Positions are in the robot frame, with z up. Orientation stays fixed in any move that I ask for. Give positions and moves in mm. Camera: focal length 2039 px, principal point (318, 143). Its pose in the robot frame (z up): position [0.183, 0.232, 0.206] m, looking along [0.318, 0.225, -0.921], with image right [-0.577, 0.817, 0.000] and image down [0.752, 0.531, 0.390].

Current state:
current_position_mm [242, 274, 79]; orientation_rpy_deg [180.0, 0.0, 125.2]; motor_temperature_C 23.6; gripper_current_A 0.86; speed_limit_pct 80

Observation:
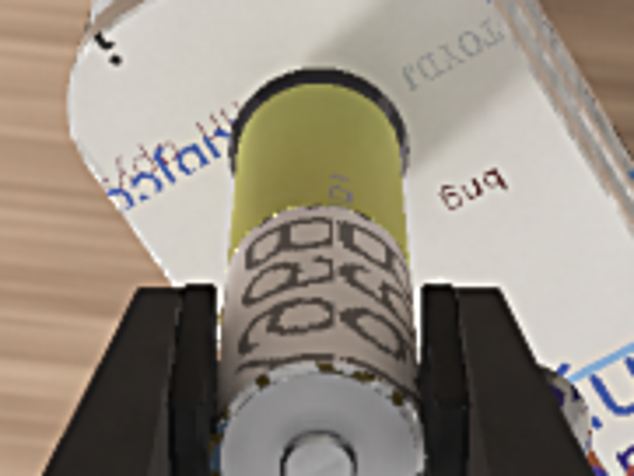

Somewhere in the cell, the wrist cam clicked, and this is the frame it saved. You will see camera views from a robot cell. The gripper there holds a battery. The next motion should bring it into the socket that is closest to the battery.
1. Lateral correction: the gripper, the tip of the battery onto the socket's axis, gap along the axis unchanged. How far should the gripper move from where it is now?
[0, 0, 0]

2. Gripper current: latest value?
0.86 A

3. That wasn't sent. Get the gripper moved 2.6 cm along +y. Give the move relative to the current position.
[0, 26, 0]
